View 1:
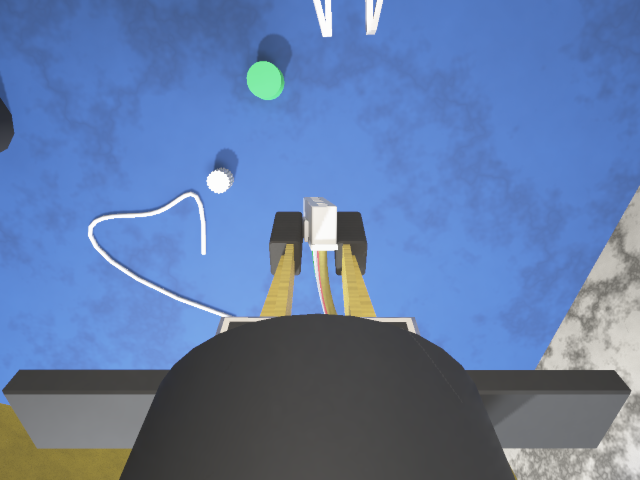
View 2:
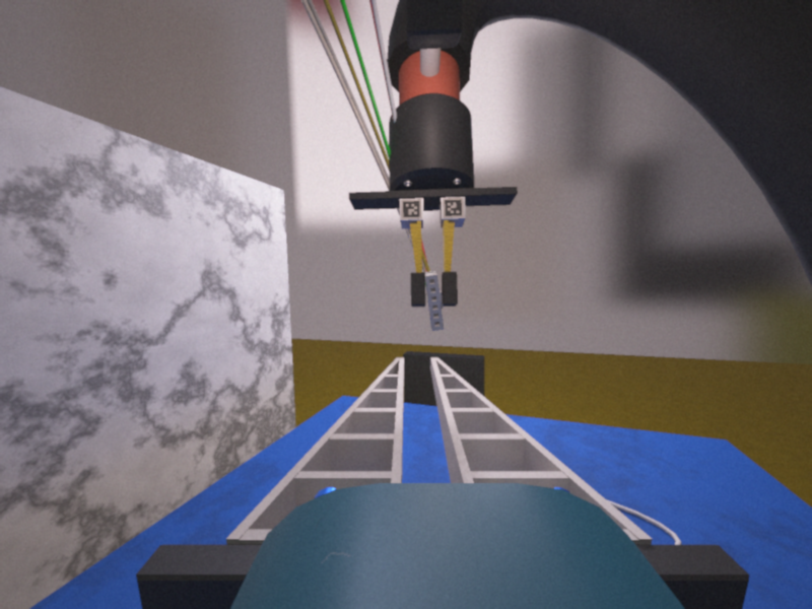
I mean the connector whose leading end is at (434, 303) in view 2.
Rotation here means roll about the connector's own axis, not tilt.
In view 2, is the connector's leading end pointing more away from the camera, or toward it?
Toward
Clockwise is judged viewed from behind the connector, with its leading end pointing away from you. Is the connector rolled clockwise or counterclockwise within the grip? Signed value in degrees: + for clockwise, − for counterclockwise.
+6
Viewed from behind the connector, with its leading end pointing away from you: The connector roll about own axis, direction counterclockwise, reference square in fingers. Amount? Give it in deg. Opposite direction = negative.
-6
